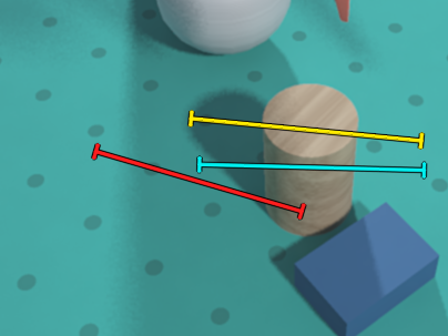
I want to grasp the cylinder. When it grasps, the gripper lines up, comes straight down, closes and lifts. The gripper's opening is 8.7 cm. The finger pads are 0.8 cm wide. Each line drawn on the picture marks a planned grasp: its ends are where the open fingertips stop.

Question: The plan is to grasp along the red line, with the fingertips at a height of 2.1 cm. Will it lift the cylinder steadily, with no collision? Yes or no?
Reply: No
